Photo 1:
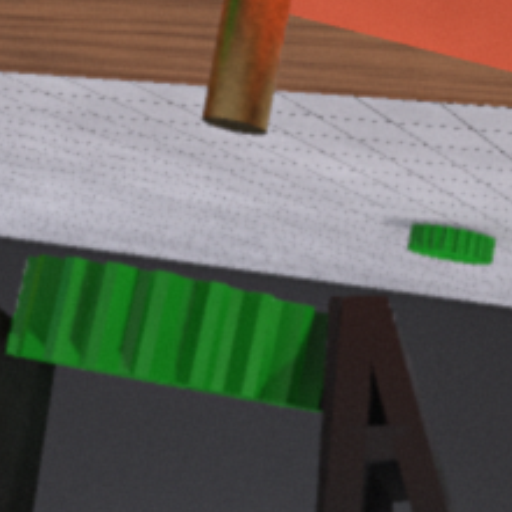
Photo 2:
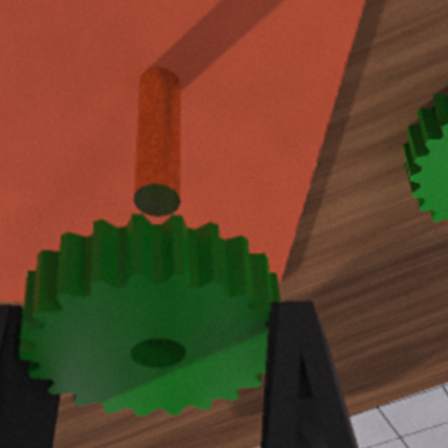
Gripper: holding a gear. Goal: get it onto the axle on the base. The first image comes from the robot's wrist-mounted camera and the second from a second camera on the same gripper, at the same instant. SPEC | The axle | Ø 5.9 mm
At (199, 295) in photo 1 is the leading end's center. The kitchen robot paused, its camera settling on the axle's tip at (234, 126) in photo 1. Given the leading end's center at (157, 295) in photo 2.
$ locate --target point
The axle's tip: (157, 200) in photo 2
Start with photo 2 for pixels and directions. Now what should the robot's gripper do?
Swing the gear's back end 3° closer to the camera, pivoting on its leading end. Then guide it straight on.
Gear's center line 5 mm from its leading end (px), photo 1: (187, 350)
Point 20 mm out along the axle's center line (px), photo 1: (194, 343)
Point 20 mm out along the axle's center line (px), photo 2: (154, 321)
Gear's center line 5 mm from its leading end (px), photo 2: (158, 330)
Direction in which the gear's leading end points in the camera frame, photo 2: [-0.18, -0.82, 0.55]
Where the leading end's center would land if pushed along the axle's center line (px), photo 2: (159, 203)
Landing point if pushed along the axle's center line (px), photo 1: (230, 124)
